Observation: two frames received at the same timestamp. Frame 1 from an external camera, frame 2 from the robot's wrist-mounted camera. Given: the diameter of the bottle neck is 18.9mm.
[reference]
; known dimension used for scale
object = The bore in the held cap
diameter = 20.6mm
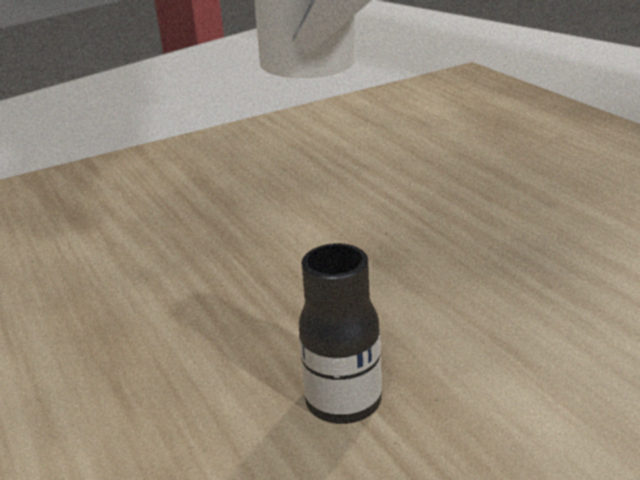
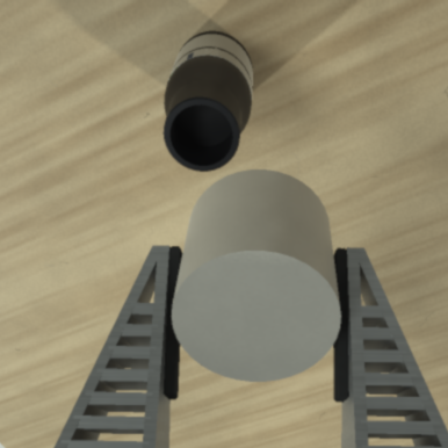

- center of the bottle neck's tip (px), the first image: [334, 259]
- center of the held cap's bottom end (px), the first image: [307, 62]
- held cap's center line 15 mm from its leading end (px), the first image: [304, 5]
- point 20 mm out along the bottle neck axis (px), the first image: [330, 195]
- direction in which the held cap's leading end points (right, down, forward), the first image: [0.03, 0.86, 0.50]
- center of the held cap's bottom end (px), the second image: [259, 233]
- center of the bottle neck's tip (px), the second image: [201, 136]
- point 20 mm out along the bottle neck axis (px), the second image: [194, 171]
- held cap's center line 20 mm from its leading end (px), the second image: [256, 302]
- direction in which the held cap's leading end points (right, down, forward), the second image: [0.04, -0.65, 0.76]
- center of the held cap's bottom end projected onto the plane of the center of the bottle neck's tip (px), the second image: [260, 124]
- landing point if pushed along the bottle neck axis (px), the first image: [319, 235]
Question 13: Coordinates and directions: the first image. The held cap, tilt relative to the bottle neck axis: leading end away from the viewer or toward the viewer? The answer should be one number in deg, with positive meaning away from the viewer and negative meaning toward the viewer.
0.7
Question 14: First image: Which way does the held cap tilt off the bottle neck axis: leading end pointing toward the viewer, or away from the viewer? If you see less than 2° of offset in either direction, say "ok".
ok
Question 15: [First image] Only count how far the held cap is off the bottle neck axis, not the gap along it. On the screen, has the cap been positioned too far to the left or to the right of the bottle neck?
It has been positioned too far to the left.
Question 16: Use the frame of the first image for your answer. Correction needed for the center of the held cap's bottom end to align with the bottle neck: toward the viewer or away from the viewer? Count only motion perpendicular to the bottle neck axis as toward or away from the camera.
toward
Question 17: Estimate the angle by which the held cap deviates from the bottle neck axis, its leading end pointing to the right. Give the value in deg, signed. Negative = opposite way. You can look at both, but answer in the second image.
0.6
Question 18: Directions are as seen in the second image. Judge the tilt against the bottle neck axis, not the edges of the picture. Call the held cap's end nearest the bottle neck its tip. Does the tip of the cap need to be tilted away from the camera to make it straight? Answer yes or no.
yes
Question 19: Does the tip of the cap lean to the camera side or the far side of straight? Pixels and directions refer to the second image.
It leans to the camera side, by 1.6°.
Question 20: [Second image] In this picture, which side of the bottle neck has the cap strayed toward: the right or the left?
It has strayed toward the right.
